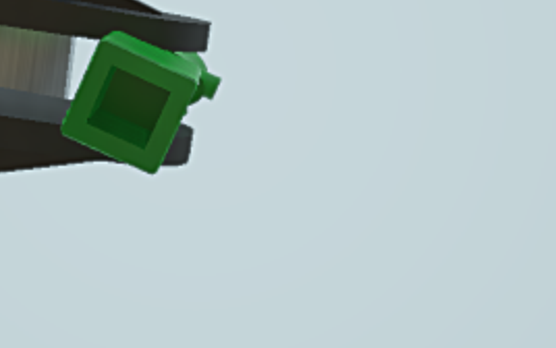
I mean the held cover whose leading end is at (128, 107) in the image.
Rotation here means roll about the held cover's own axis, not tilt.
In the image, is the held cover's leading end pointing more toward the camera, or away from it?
Toward
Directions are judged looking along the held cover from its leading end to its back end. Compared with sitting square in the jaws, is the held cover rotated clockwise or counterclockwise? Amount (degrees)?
Clockwise, 15.6°
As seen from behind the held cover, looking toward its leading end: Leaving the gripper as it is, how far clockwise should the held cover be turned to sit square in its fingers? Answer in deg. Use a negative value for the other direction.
15.6
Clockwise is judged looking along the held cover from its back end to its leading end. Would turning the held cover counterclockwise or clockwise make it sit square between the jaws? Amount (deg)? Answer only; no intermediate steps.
Clockwise, 15.6°
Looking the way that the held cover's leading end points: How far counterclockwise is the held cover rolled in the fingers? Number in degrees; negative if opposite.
15.6
